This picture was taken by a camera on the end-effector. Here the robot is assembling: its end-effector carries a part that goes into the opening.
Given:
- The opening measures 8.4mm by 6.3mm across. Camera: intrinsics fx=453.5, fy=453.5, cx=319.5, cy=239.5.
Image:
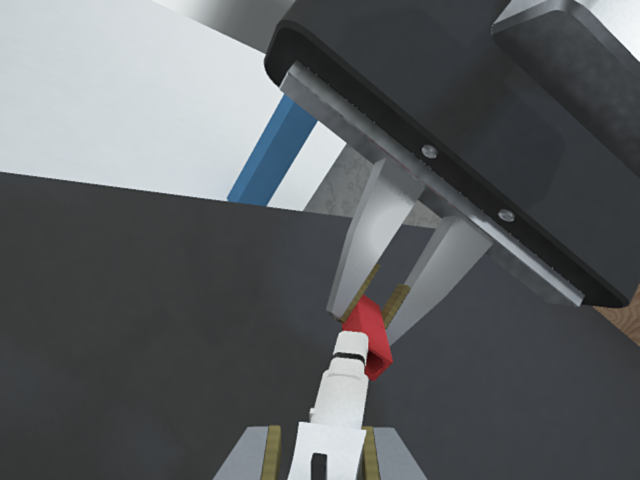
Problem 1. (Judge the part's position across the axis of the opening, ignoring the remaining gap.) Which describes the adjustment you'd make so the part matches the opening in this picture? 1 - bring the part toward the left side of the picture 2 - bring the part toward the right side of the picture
2

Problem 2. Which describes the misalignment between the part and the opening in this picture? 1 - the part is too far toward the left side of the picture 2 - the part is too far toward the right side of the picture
1

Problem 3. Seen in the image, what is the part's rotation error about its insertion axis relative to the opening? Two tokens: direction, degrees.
anticlockwise 37

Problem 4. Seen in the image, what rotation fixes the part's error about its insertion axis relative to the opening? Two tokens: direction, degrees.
clockwise 37

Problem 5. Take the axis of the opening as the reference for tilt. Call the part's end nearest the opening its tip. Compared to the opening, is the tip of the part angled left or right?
Right.

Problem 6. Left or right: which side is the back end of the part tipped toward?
Left

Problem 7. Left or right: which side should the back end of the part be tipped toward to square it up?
Right

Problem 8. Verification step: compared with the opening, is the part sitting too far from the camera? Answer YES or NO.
NO

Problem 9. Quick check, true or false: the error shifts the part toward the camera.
True

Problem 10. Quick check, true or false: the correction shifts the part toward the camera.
False

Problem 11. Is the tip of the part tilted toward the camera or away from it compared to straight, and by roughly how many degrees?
Away from the camera, 4°

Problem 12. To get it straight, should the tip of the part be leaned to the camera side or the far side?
Lean it 4° to the camera side.

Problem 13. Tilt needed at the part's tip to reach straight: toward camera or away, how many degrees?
Toward, 4°
